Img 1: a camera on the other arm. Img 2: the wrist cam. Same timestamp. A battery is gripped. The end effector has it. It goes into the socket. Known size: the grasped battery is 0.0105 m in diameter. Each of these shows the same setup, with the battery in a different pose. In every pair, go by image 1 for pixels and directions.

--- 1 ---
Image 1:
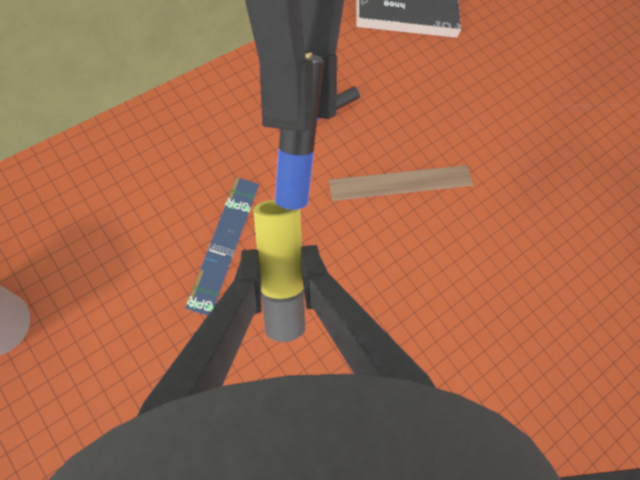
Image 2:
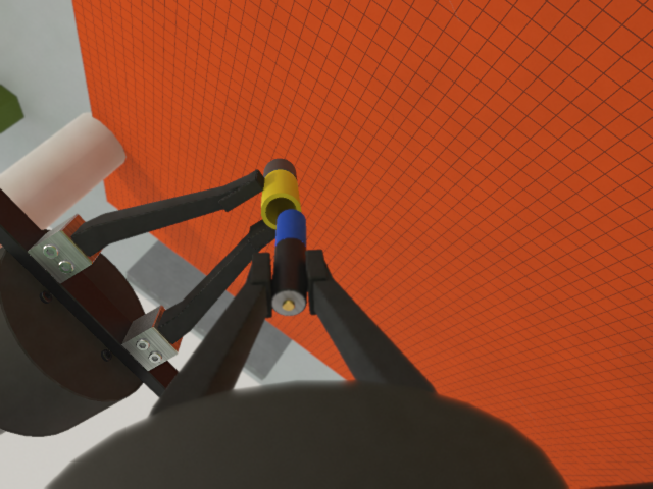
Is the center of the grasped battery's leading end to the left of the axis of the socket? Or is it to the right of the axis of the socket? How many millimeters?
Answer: 4.7 mm right
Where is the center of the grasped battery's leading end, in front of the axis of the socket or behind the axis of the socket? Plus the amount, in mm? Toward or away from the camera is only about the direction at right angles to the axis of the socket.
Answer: 1.5 mm behind
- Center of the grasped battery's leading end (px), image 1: [291, 202]
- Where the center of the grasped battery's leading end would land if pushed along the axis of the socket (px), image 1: [291, 205]

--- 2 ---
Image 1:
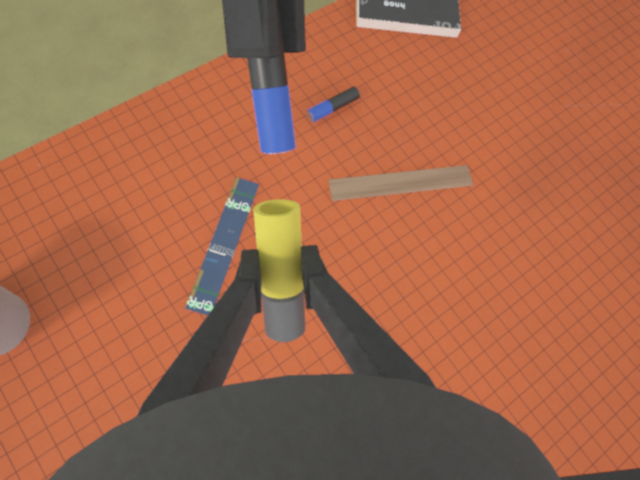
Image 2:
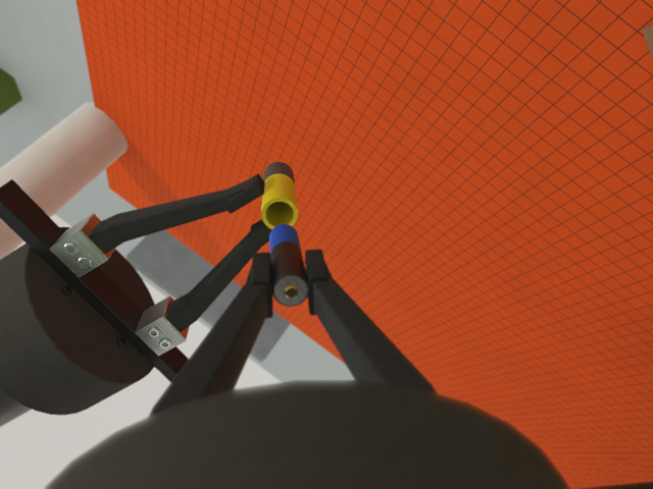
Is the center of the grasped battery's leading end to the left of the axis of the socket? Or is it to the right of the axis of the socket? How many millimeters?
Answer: 1.6 mm right
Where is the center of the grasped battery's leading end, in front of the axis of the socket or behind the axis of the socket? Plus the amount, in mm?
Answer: 0.4 mm behind
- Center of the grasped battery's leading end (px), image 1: [278, 150]
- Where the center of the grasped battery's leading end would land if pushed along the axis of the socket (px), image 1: [282, 206]
